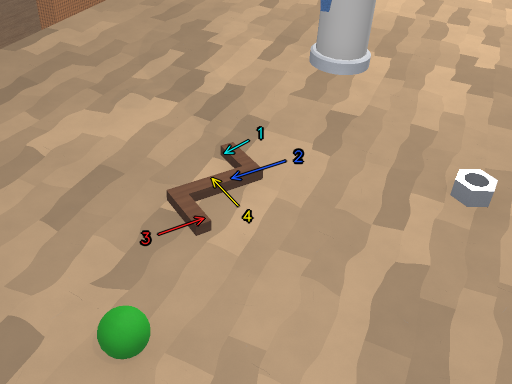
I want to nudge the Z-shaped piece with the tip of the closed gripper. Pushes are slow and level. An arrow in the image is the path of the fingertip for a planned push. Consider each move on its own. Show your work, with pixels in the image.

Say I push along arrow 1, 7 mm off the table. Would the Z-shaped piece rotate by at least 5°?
Center of mass: [216, 184]
Path: [248, 140] to [224, 153]
Looking along the push, its line passes 33 mm right of the center of mass.
Pushing on the right turns it counterclockwise.
Answer: Yes.

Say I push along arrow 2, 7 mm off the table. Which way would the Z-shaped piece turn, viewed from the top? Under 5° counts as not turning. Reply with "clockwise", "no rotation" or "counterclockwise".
Center of mass: [216, 184]
Path: [285, 161] to [232, 178]
The line of the push goes through the center of mass.
That leaves almost no lever to turn it.
Answer: no rotation
